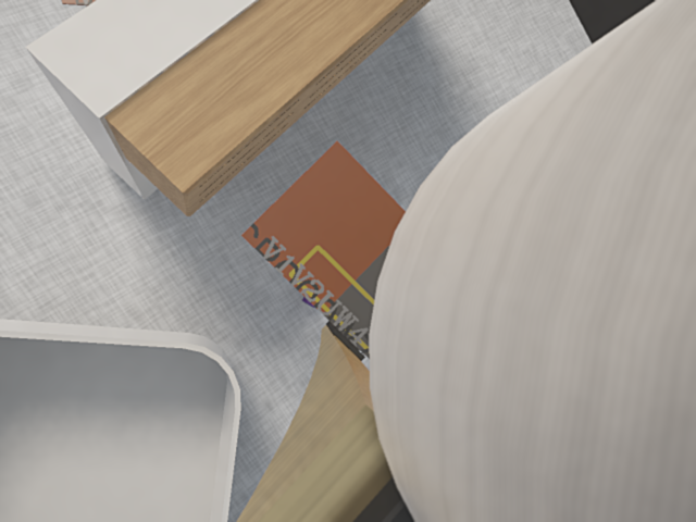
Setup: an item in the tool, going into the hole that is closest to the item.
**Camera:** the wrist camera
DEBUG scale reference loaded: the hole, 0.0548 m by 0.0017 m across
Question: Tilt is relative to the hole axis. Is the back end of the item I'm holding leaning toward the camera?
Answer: Yes.

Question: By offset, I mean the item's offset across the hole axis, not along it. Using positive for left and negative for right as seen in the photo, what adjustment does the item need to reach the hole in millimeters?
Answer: -2 mm
